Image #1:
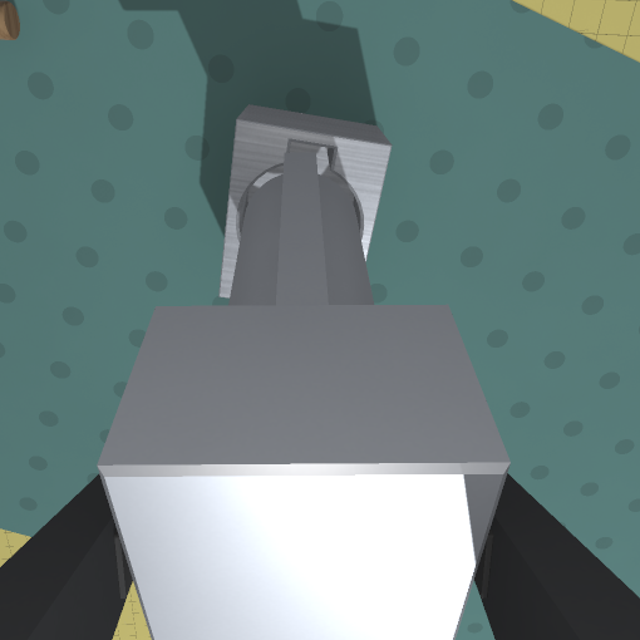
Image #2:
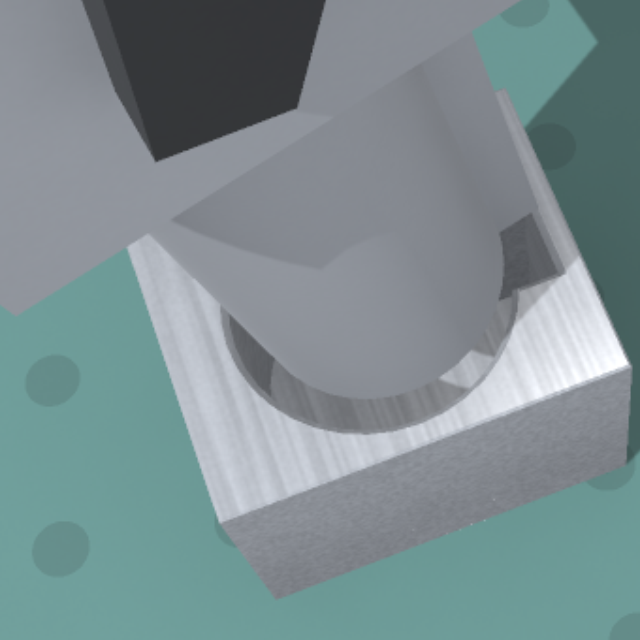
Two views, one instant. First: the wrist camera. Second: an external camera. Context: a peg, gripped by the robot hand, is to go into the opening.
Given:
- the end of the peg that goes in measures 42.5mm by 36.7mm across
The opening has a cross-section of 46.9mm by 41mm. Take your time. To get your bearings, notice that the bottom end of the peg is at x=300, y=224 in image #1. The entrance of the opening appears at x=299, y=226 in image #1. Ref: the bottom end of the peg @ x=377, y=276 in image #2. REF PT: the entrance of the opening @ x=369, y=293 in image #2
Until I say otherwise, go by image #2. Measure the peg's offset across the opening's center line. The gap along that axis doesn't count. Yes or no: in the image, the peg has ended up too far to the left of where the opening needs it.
No
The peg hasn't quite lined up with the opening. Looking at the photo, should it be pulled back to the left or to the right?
It should be pulled back to the left.
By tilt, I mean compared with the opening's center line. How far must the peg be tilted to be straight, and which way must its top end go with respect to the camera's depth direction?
3 degrees, top end away from the camera
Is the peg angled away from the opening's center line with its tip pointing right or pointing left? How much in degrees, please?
8° right
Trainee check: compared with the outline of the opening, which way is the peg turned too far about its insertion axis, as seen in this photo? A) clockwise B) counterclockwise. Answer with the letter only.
B
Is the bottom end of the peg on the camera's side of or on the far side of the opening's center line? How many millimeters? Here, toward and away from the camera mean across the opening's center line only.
0 mm
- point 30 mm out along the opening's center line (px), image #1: x=298, y=257
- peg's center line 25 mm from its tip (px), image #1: x=300, y=262
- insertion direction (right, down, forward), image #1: [0.00, -0.45, 0.89]
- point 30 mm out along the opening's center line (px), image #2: x=338, y=191
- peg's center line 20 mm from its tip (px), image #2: x=339, y=222
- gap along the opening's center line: 4 mm
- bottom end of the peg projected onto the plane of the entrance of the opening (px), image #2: x=380, y=289
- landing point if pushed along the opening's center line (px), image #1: x=300, y=220
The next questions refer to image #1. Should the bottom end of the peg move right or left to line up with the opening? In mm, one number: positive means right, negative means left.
0
